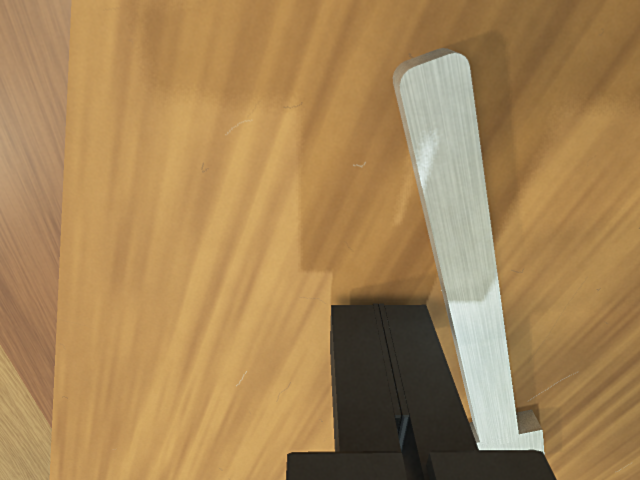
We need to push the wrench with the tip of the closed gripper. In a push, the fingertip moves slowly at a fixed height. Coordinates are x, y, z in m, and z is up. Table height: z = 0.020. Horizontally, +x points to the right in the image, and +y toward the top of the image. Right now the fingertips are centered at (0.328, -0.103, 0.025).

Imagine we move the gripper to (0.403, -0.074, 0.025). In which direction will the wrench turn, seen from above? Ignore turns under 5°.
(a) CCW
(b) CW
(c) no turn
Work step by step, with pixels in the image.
The push goes from (375, 323) to (633, 251).
In the image, it goes mostly right.
The center of mass is at (480, 352).
The push's line passes above the center of mass.
Pushing right, above the center of mass, turns it clockwise.
Answer: b
